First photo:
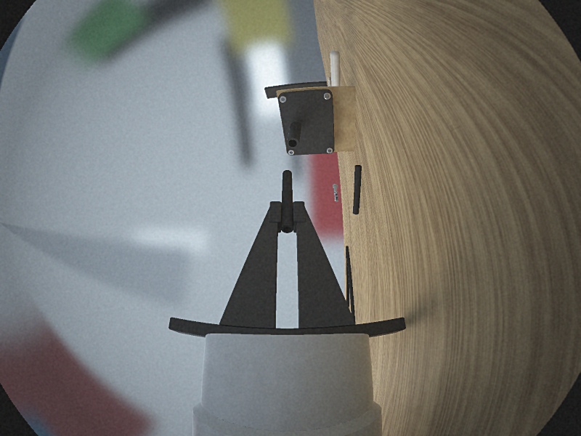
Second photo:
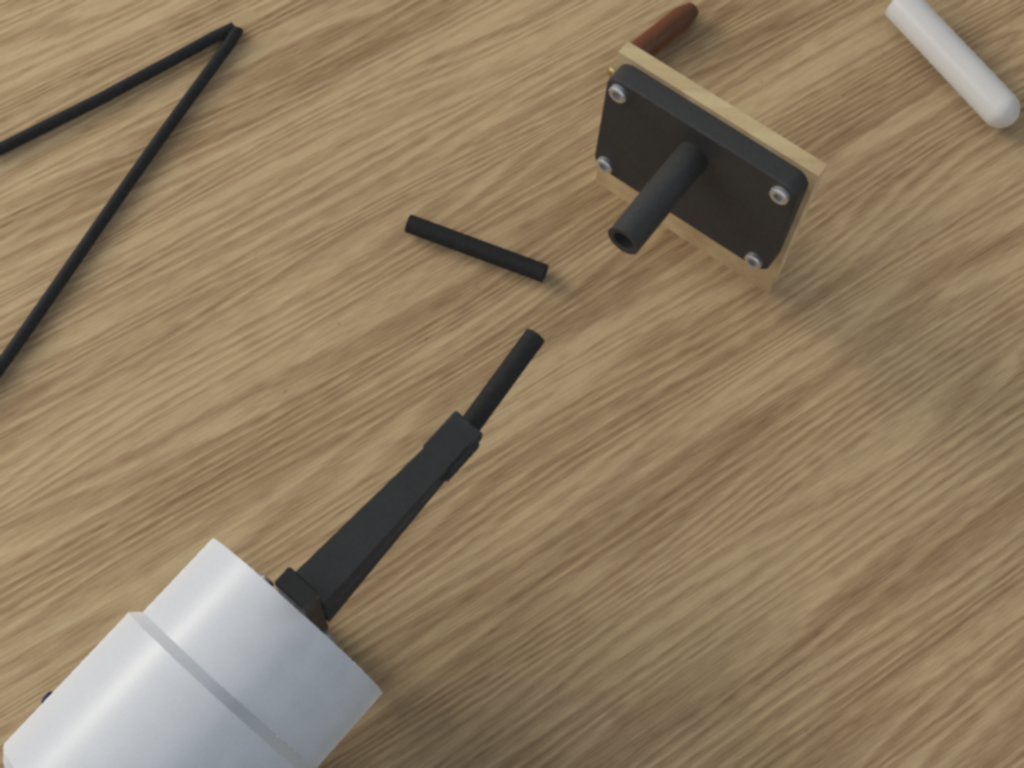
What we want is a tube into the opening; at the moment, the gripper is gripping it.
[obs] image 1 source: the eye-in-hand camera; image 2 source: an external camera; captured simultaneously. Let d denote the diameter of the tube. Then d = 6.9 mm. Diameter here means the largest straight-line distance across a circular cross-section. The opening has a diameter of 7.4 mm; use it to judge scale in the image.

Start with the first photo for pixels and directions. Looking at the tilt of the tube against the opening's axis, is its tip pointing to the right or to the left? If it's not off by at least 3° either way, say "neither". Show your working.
Tip at (287, 173)
50 mm back along its center line: (287, 223)
If it were straight, that would be at (277, 226)
The difference has a component of 8.8 px to the right
At about 1.81 px/mm, that's 8.8 / 1.81 = 4.9 mm
Its tail end leans asin(4.9 / 50) = 6° that way, so its tip points to the left
So: Left

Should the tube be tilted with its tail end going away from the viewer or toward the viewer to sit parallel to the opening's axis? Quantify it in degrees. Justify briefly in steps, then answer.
Tip at (287, 173)
50 mm back along its center line: (287, 223)
If it were straight, that would be at (277, 226)
The difference has a component of 3.4 px toward the viewer
At about 1.16 px/mm, that's 3.4 / 1.16 = 2.9 mm
Its tail end leans asin(2.9 / 50) = 3° that way, so its tip points away from the viewer
So: 3° away

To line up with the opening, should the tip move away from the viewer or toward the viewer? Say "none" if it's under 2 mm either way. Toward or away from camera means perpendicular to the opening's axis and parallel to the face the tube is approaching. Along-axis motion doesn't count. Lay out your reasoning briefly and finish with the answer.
The first photo: tip at (287, 173), opening at (292, 143)
The second photo: tip at (535, 335), opening at (623, 241)
Let g be the gap along the axis, d the offset away from the first photo's camera, and s the offset to the right in the first photo
s ≈ 0.2 mm
In the first photo it looks 22.6 mm out along the axis: 0.46 g + 0.89 d = 22.6
In the second photo it looks 39.4 mm out along the axis: 0.89 g - 0.03 d + 0.46 s = 39.4
Solving: g = 44.3 mm, d = 2.5 mm
So: Toward
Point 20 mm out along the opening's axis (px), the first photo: (290, 154)
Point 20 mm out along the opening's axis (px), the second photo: (587, 285)
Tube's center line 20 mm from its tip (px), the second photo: (498, 386)
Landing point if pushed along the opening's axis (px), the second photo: (616, 236)
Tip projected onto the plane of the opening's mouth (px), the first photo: (292, 145)

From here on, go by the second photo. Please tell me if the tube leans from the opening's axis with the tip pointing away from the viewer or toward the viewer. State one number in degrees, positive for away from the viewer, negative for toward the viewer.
-6

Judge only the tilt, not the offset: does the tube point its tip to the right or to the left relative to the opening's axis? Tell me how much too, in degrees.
3° left

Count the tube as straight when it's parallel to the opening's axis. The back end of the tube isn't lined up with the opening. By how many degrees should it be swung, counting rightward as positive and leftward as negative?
-3°

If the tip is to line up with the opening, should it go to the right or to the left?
Right
